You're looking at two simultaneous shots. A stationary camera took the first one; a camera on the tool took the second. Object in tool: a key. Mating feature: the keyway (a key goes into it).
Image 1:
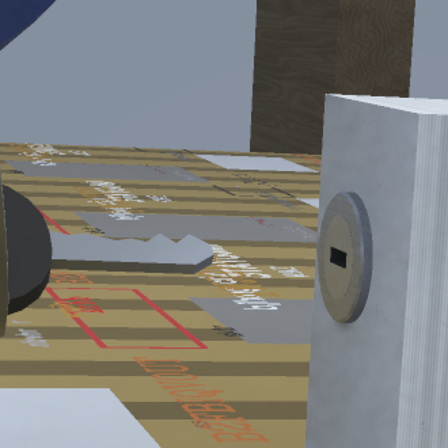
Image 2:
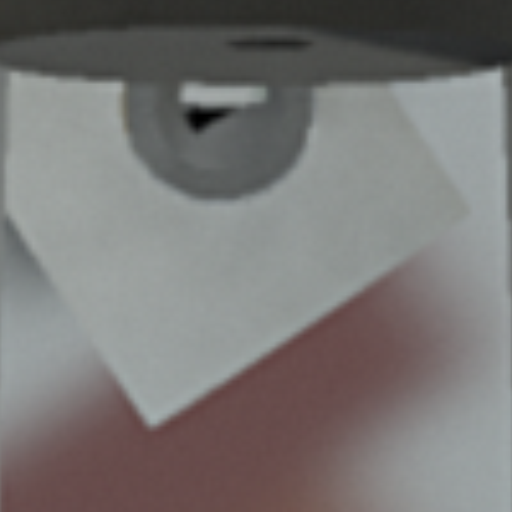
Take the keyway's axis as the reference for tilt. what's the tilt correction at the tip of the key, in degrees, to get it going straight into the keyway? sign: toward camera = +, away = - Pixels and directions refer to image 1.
-2°
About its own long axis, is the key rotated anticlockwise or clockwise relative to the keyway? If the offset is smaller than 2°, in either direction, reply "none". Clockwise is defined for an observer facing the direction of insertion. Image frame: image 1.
Clockwise
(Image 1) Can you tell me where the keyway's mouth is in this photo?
(338, 257)
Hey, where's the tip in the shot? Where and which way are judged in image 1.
(211, 254)
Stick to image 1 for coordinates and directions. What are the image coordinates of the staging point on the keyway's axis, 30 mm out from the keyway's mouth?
(141, 254)
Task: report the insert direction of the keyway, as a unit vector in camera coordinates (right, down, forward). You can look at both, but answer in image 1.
[0.94, -0.03, 0.35]
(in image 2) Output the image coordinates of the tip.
(220, 93)
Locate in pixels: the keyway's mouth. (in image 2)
(219, 106)
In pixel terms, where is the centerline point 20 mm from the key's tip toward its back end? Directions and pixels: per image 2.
(235, 68)
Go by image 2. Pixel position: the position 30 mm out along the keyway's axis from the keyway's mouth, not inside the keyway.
(220, 81)
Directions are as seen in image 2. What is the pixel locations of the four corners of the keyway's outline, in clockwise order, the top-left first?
(182, 115), (242, 76), (255, 96), (195, 136)
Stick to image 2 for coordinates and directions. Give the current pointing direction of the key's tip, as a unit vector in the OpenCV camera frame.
[-0.08, 0.11, 0.99]
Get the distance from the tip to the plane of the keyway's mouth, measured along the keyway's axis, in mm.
20
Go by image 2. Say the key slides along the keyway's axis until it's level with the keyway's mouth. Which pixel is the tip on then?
(219, 107)
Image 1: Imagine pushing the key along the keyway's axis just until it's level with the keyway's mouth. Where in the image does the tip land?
(338, 256)
